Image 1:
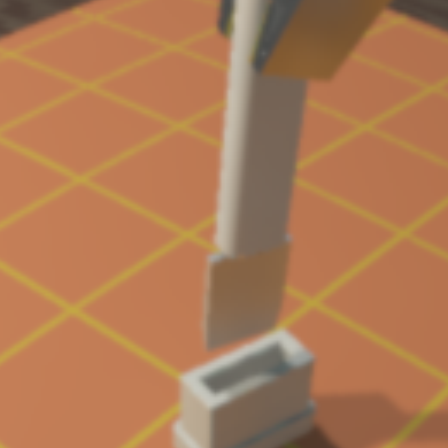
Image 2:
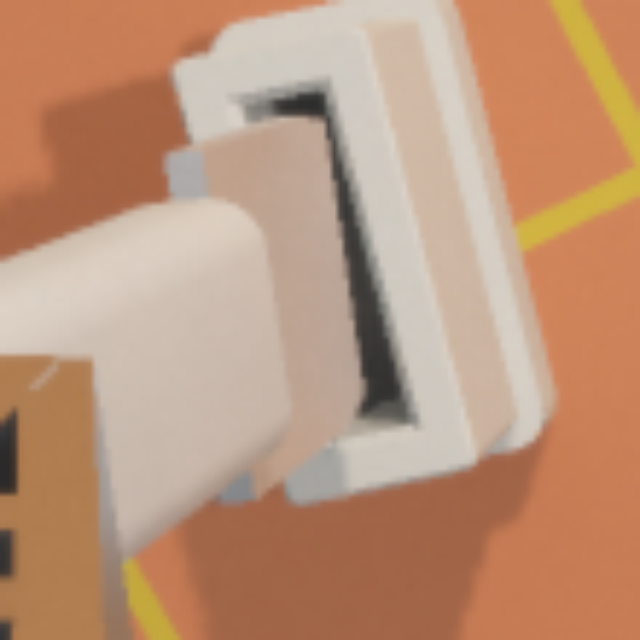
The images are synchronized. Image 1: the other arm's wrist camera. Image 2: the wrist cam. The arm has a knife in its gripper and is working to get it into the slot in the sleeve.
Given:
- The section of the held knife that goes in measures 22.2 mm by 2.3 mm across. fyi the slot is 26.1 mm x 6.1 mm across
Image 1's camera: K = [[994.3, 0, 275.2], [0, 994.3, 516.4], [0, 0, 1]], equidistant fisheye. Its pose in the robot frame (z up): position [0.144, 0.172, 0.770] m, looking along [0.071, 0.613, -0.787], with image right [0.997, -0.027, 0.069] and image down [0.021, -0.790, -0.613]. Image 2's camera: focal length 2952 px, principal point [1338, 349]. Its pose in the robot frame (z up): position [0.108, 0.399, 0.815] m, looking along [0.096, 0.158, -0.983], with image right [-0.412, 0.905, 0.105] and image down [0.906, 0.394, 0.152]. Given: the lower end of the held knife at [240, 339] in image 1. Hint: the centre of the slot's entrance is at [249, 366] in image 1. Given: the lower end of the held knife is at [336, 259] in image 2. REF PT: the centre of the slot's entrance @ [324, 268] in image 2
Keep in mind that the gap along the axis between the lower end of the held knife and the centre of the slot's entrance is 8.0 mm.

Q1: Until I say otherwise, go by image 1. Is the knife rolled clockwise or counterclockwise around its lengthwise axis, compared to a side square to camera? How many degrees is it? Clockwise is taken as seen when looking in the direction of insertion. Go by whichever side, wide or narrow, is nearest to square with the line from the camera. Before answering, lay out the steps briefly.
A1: Across its tip, its midline runs from [206, 350] to [273, 328]
Square to the camera, that would run from [202, 335] to [278, 343]
So it's rolled about 34° counterclockwise
=> 34° counterclockwise
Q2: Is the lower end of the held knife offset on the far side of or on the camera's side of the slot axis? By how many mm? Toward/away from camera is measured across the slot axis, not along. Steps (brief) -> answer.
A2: Image 1: tip at [240, 339], slot at [249, 366]
Image 2: tip at [336, 259], slot at [324, 268]
Let g be the gap along the axis, d the offset away from image 1's camera, and s the offset to the right in image 1
s ≈ -2.7 mm
In image 1 it looks 6.9 mm out along the axis: 0.73 g + 0.69 d = 6.9
In image 2 it looks -0.2 mm across the axis (down is positive): 0.82 d + 0.57 s = -0.2
Solving: g = 7.9 mm, d = 1.6 mm
=> 1.6 mm to the far side
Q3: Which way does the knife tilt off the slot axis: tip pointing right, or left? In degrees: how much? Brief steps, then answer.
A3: Tip at [240, 339]
50 mm back along its center line: [257, 179]
If it were straight, that would be at [250, 177]
The difference has a component of 7.6 px right
At about 4.43 px/mm, that's 7.6 / 4.43 = 1.7 mm
Its back end leans asin(1.7 / 50) = 2° that way, so its tip points left
=> 2° left
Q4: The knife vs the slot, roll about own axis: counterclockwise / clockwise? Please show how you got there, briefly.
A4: Across its tip, its midline runs from [206, 350] to [273, 328]
Matched to the slot, that would run from [208, 353] to [270, 325]
So it's rolled about 7° clockwise
=> clockwise
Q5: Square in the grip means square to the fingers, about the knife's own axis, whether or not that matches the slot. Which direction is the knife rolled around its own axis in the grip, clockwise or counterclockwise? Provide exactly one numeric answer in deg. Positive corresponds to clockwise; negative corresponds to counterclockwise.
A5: -6
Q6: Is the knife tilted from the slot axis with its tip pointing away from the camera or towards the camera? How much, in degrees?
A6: 1° away
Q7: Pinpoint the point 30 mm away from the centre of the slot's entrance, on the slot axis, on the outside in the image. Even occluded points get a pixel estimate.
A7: [255, 277]
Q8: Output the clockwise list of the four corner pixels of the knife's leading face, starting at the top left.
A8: [205, 349], [272, 327], [274, 329], [207, 351]
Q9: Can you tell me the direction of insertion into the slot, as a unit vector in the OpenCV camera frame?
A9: [-0.07, 0.61, 0.79]
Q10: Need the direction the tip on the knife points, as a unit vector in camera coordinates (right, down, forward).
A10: [-0.10, 0.60, 0.80]
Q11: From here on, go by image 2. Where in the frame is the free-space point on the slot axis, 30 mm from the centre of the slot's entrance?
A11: [217, 326]
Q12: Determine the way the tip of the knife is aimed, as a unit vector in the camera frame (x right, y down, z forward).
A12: [-0.07, -0.17, 0.98]
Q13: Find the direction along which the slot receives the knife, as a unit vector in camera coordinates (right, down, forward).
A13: [-0.10, -0.15, 0.98]
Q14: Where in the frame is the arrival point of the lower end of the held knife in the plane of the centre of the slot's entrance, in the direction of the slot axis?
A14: [360, 246]
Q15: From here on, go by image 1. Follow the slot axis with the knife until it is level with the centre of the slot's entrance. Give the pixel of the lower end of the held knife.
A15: [239, 361]
